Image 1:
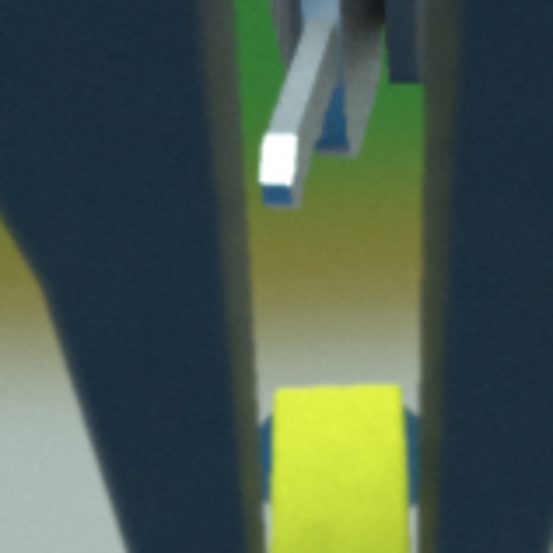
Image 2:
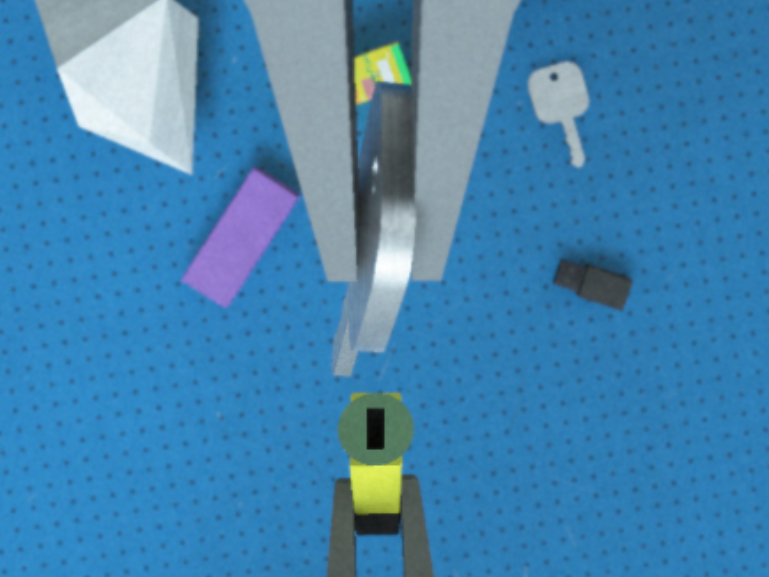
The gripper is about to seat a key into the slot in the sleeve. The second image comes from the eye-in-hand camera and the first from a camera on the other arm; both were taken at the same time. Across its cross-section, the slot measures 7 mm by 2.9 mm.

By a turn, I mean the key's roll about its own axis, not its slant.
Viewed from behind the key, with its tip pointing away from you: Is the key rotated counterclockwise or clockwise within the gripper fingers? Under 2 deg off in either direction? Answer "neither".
neither

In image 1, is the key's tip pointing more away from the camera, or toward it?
toward

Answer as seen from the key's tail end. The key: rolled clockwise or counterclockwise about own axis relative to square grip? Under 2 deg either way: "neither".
neither

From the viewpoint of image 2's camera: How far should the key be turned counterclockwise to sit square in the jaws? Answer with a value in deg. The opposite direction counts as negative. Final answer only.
0
